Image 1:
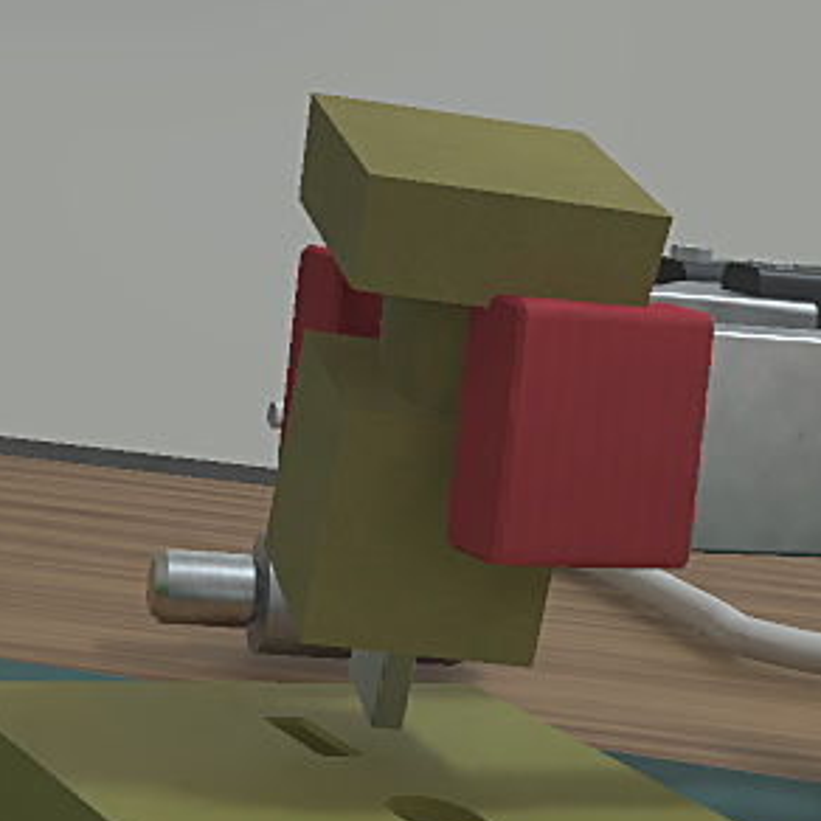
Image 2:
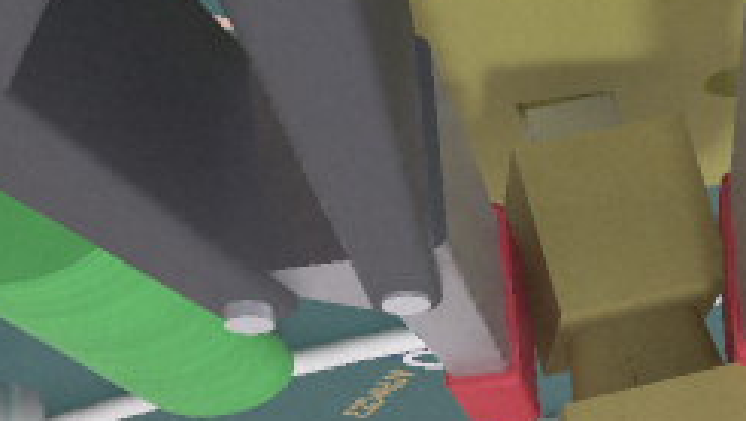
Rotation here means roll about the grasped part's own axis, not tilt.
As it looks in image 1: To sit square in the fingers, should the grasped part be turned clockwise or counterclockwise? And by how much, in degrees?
counterclockwise, 14°
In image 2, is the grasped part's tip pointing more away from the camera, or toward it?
away
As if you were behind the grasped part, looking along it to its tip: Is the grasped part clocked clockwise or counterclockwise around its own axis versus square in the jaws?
clockwise
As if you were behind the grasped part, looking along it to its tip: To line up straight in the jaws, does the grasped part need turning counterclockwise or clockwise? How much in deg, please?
counterclockwise, 14°
